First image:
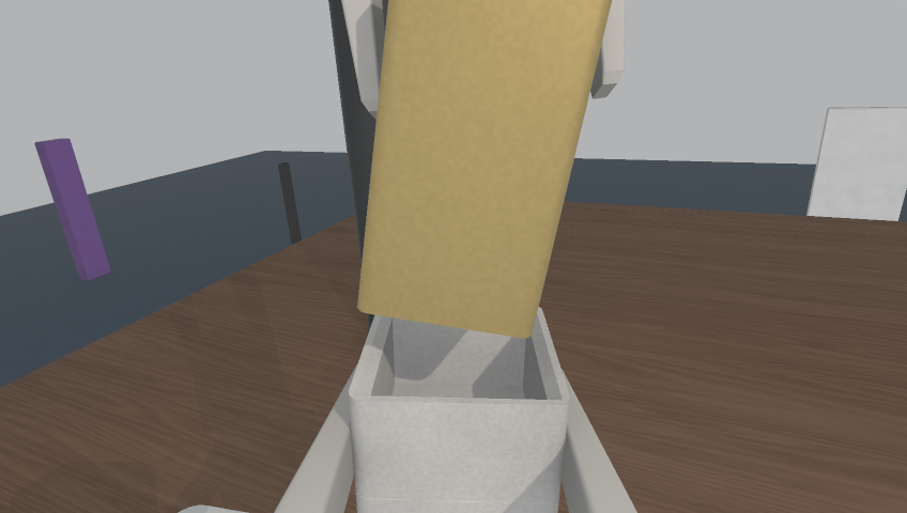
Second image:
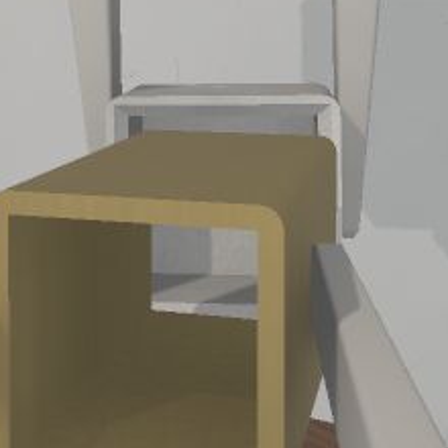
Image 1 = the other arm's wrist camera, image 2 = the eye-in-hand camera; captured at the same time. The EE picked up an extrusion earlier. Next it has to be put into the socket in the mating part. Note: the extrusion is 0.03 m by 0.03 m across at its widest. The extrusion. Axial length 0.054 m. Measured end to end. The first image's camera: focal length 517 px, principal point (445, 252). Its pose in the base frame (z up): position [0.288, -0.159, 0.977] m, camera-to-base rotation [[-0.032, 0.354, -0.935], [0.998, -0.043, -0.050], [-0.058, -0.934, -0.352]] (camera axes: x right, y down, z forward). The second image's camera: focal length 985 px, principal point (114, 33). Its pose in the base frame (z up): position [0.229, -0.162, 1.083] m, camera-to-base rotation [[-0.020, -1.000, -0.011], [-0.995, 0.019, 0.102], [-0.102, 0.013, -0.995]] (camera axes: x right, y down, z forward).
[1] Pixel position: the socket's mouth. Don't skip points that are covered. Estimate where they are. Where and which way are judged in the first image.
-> (459, 344)
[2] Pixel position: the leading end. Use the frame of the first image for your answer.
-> (448, 288)
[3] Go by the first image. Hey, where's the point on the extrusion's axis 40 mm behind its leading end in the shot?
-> (484, 71)
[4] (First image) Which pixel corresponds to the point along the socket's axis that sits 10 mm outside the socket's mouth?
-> (459, 299)
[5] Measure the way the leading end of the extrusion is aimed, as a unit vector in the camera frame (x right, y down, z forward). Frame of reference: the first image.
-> [-0.15, 0.92, 0.35]
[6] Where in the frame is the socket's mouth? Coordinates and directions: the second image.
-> (222, 212)
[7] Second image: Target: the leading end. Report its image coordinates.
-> (233, 233)
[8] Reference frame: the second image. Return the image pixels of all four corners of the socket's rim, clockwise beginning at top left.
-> (125, 117), (318, 116), (321, 310), (129, 305)
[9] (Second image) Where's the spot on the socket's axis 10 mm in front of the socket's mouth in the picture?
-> (218, 225)
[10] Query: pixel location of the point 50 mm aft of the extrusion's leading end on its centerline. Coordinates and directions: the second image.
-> (138, 339)
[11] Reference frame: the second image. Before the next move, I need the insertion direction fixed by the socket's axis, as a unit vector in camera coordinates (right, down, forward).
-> [0.16, -0.02, 0.99]
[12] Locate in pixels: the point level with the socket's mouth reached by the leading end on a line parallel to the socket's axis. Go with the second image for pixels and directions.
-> (236, 216)
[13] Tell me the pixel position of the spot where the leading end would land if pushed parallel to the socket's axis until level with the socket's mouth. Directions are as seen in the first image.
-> (447, 342)
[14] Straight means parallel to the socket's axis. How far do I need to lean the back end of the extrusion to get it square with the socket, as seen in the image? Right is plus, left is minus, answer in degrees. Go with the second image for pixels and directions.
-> 8°
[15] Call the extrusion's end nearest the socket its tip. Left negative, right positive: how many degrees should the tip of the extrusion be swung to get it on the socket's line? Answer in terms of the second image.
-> -8°
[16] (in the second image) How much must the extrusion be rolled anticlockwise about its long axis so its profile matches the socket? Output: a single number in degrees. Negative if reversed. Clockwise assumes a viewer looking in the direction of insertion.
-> 1
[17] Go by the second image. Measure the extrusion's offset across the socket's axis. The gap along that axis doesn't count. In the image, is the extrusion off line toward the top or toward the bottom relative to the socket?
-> Toward the bottom
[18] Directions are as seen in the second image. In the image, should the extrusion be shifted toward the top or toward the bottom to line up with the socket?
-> Toward the top
